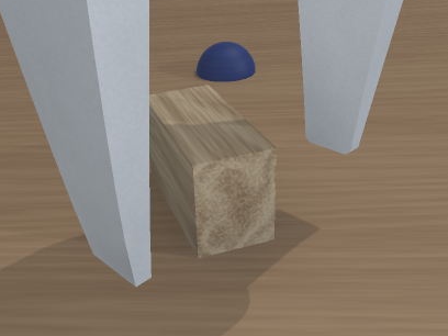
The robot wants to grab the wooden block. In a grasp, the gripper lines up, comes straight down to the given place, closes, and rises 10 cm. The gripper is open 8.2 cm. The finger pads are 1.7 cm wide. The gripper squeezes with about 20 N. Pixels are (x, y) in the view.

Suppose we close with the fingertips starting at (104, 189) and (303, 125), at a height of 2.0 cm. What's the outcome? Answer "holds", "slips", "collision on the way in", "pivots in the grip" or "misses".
holds
